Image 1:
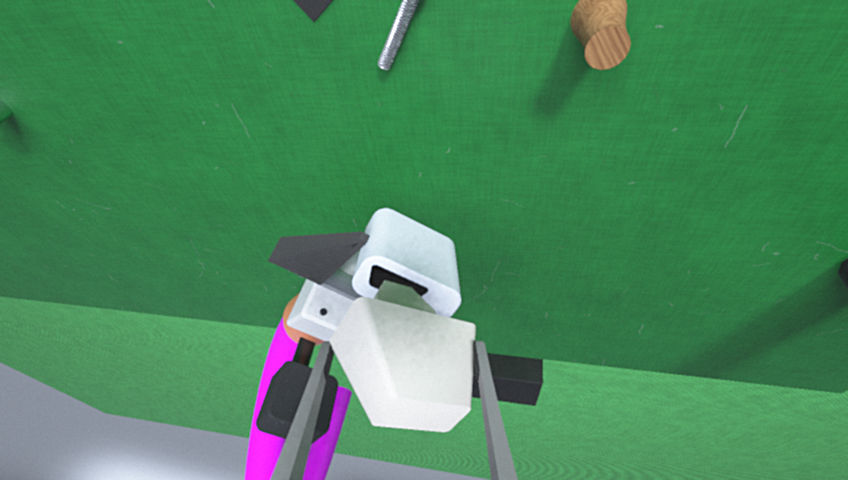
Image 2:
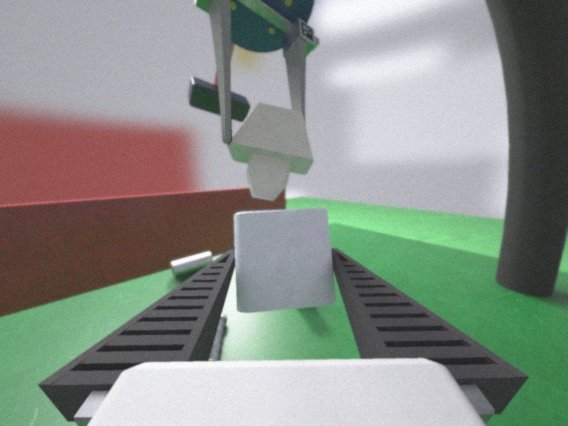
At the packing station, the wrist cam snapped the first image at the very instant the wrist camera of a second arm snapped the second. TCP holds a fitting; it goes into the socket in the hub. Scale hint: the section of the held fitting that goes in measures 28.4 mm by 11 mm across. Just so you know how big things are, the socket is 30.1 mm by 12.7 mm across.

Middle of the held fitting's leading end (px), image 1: (395, 288)
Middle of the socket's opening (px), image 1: (396, 285)
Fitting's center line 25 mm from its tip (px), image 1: (405, 333)
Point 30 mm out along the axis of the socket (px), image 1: (391, 330)
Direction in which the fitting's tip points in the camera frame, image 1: [-0.20, -0.61, 0.77]
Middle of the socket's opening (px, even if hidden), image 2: (268, 214)
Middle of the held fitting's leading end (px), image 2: (262, 198)
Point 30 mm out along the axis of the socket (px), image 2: (266, 166)
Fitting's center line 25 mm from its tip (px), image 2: (270, 161)
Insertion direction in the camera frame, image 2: [0.07, 0.99, -0.16]
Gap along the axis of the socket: 11.7 mm
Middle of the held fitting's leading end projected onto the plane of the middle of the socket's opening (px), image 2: (263, 216)
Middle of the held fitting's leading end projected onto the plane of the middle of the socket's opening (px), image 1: (397, 272)
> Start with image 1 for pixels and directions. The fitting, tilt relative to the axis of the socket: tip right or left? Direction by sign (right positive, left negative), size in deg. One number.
-12
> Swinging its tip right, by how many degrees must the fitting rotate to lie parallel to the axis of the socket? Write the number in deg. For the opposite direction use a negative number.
+12
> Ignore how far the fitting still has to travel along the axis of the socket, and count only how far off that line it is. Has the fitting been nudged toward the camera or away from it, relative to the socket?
Toward it
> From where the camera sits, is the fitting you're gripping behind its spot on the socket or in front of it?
In front
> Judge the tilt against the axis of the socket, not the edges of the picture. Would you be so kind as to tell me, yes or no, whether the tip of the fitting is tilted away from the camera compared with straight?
No
